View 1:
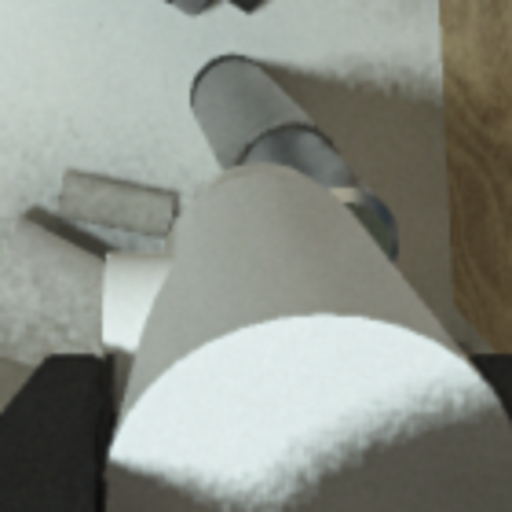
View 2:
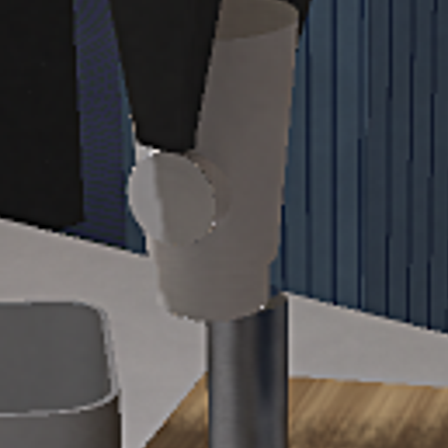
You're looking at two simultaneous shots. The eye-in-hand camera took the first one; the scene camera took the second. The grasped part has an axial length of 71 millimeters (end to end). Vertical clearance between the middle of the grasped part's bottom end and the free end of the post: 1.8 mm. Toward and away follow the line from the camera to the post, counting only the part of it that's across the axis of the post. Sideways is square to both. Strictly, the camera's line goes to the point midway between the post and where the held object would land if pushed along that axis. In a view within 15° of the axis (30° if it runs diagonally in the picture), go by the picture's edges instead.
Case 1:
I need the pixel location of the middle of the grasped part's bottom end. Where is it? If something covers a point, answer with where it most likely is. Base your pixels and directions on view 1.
[257, 245]
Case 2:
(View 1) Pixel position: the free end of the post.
[340, 252]
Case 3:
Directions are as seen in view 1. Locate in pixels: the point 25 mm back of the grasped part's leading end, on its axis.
[270, 309]
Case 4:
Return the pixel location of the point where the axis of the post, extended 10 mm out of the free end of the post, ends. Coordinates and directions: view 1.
[355, 273]
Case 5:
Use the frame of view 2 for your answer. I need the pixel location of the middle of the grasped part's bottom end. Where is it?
[213, 299]
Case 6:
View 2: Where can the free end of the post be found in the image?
[246, 291]
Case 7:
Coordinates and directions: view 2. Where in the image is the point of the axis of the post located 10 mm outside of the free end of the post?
[245, 253]
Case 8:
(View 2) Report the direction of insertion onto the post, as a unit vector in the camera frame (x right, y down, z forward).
[0.02, 0.90, 0.43]
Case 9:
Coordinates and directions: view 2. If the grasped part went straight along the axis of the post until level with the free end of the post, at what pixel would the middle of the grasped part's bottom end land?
[213, 306]
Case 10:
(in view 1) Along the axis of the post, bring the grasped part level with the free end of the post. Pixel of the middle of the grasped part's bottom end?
[255, 241]
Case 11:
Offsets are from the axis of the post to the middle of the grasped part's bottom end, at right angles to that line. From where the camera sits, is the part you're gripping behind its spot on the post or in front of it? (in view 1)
In front
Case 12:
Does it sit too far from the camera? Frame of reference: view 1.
No.
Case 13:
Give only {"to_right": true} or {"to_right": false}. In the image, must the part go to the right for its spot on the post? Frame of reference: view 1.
{"to_right": true}
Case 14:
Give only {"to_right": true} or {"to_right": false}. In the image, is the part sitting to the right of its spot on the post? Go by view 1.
{"to_right": false}
